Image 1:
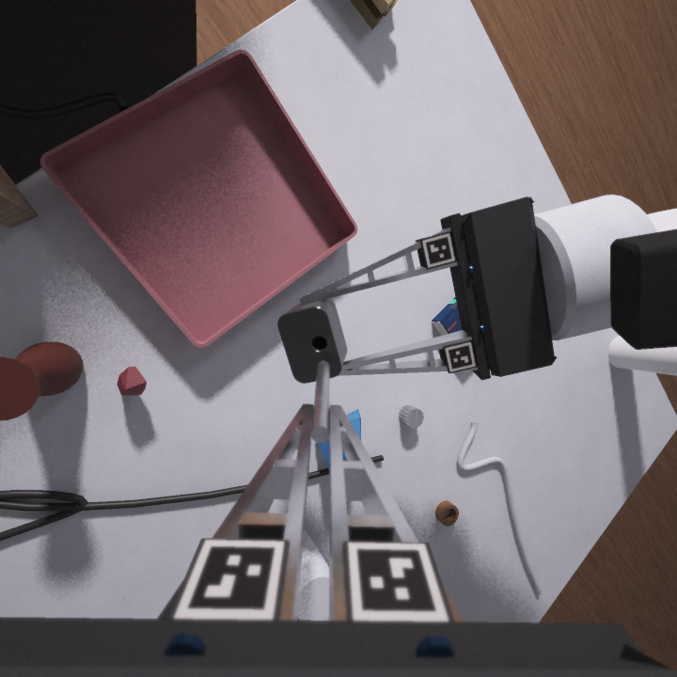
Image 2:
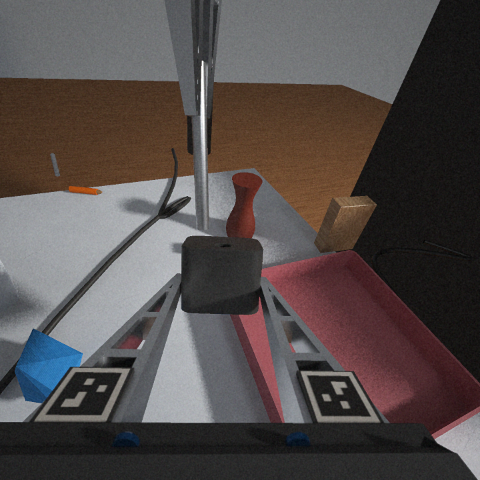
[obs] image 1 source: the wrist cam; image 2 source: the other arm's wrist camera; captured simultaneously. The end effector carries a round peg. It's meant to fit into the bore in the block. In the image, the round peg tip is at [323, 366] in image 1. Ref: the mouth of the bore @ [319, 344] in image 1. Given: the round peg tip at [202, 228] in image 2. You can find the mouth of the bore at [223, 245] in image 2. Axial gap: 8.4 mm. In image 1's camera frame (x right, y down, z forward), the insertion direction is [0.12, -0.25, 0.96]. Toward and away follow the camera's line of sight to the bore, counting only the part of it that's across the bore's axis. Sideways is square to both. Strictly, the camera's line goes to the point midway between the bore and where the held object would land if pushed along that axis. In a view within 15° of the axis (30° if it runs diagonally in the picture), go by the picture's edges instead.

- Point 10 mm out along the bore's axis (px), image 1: [316, 349]
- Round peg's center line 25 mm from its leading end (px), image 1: [322, 384]
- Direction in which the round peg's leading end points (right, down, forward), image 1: [-0.03, -0.26, 0.96]
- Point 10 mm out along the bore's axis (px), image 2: [224, 225]
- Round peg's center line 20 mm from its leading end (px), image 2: [201, 188]
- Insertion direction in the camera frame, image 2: [-0.06, 0.97, 0.23]
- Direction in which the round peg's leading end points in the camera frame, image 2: [-0.02, 0.93, 0.36]
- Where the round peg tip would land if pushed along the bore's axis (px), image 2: [202, 244]
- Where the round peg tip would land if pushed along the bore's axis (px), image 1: [325, 361]

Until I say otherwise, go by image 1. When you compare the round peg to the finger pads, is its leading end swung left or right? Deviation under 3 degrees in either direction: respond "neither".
neither

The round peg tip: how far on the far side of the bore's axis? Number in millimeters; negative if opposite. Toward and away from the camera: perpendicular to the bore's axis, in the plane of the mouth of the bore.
7

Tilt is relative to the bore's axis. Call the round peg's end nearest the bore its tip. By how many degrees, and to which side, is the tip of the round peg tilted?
8° to the left

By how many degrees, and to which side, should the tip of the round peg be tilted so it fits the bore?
8° to the right

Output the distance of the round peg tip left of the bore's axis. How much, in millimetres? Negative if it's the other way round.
-8

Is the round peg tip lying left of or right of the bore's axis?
Right

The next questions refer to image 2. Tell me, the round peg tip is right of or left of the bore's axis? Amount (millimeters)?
11 mm left

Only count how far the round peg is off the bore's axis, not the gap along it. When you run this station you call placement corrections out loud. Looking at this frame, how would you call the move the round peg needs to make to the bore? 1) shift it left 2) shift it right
2
